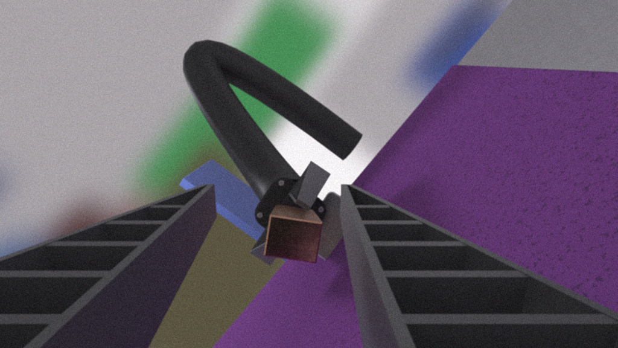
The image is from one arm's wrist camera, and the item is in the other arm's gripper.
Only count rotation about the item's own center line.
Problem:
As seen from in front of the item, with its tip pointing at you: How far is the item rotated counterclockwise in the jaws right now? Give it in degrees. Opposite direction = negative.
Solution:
25
